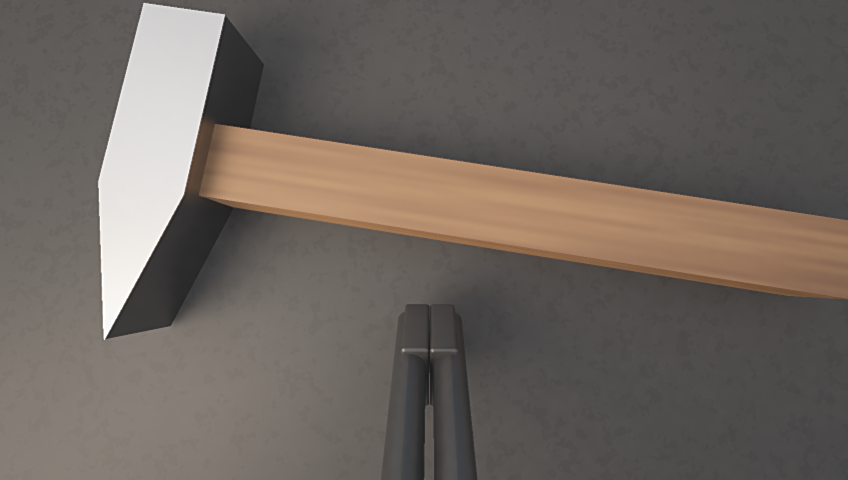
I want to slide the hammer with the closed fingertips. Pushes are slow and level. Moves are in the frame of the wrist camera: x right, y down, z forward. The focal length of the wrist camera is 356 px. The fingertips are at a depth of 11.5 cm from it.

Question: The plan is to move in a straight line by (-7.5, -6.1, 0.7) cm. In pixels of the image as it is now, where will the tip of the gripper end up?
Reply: (209, 150)

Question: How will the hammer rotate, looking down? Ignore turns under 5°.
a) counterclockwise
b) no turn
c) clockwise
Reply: a

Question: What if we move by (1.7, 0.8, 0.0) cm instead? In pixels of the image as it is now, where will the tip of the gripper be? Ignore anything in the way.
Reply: (482, 356)
